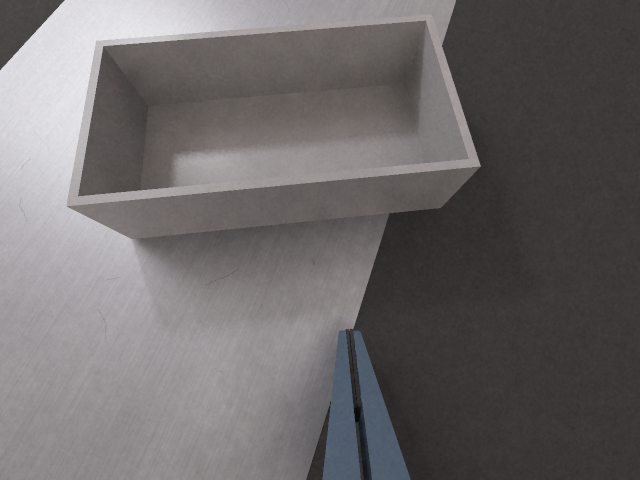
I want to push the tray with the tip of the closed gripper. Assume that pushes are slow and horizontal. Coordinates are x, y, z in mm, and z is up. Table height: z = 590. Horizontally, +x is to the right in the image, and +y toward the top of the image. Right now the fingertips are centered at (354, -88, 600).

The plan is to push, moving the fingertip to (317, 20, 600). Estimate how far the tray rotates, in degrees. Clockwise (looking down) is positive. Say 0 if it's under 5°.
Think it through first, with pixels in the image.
The push goes from (348, 337) to (276, 136).
In the image, it goes mostly up.
The center of mass is at (280, 136). Projected to the push's height, it's at (281, 142).
The push's line passes through the center of mass.
Pushing up, through the center of mass, slides it with almost no turn.
Answer: 0

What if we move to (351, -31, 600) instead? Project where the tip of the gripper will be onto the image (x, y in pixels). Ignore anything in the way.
(338, 220)

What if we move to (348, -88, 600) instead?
(335, 337)
